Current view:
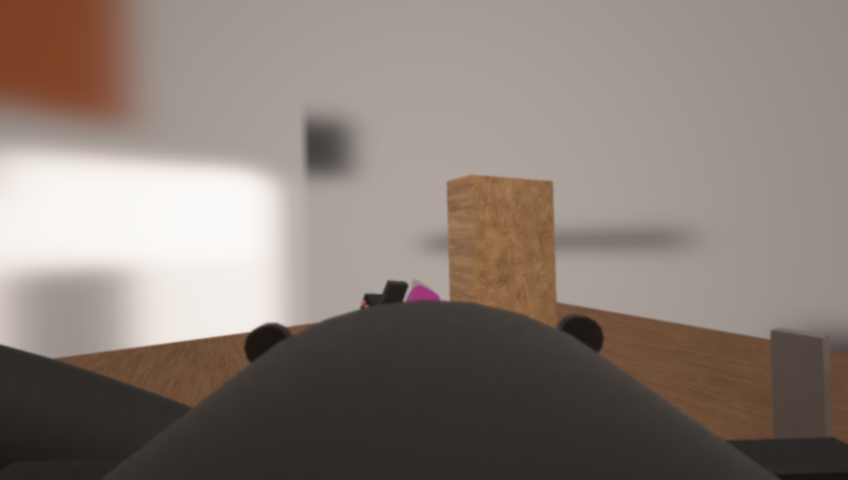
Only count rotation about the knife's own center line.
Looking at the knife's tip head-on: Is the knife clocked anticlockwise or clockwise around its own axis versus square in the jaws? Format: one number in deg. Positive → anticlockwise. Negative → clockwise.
32

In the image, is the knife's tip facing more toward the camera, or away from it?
Away
